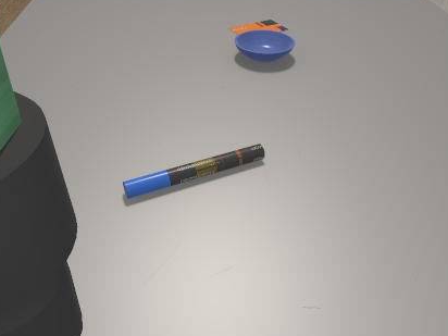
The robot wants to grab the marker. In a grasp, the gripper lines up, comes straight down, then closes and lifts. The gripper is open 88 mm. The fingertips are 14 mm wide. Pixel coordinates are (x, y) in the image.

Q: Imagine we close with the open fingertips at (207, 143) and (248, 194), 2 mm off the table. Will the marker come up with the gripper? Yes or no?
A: Yes
